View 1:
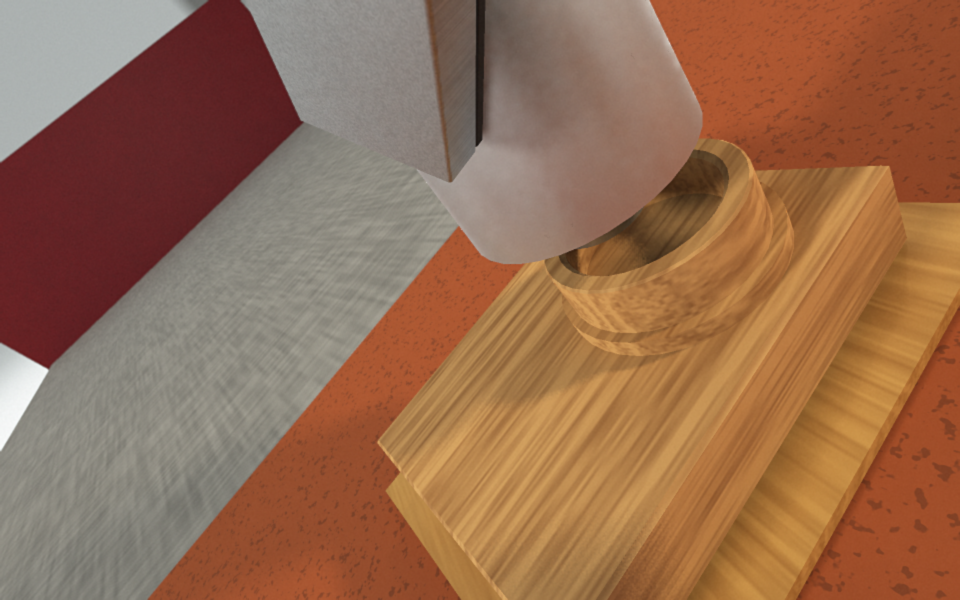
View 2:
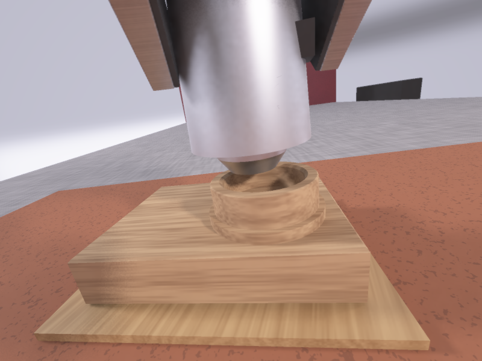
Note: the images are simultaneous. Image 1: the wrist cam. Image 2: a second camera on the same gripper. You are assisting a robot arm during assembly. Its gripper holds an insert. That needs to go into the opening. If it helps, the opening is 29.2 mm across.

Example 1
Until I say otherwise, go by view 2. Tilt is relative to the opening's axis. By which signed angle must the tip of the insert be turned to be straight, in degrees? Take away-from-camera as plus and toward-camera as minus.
-2.0°
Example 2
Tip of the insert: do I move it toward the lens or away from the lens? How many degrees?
Toward the lens, 2.0°
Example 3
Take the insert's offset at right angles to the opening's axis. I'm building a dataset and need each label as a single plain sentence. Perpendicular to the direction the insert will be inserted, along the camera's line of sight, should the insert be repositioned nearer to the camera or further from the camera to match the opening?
It should be repositioned nearer to the camera.
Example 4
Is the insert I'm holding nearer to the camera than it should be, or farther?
It's farther than it should be.
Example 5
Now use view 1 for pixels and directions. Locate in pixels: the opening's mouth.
(634, 210)
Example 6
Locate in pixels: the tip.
(599, 213)
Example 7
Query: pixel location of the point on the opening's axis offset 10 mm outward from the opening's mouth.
(608, 166)
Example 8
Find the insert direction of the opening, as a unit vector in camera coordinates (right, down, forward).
[0.59, 0.64, 0.49]
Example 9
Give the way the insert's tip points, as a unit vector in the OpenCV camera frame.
[0.57, 0.63, 0.52]
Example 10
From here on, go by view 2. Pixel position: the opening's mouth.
(262, 175)
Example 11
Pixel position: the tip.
(253, 166)
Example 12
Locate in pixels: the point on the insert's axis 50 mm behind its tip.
(233, 6)
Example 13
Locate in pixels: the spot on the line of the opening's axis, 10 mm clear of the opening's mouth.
(259, 147)
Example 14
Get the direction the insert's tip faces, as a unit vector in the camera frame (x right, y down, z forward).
[0.14, 0.93, 0.35]
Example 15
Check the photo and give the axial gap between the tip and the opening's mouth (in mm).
2 mm
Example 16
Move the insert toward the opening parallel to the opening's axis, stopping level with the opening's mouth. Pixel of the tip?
(253, 172)
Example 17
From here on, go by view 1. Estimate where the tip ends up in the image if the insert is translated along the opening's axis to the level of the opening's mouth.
(605, 222)
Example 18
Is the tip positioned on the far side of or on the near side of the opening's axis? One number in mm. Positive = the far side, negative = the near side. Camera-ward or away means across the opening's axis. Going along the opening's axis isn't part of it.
2
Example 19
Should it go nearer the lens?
Yes
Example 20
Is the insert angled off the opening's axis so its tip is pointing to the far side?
yes
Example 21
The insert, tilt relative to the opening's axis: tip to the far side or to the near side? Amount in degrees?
far side, 1.7 degrees
